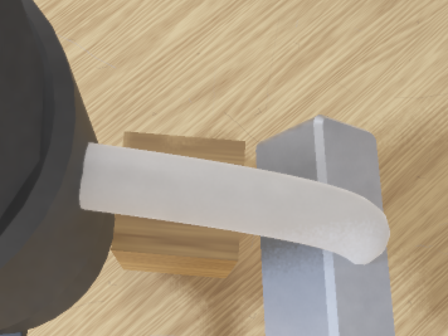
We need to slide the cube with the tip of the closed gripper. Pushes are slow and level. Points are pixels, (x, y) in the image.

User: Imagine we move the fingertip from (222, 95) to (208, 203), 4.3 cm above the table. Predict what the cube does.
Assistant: It slides, and turns clockwise by about 30° (seen from above).
